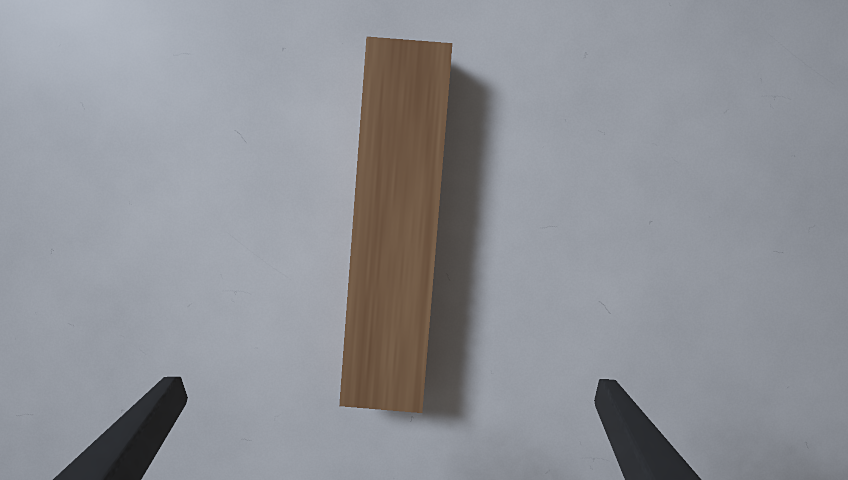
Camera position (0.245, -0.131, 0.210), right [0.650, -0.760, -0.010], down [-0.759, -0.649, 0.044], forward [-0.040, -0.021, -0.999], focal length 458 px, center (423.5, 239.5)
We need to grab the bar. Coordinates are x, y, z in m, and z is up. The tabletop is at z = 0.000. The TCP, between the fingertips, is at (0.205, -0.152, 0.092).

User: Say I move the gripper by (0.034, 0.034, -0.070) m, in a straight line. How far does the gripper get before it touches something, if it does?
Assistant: All the way
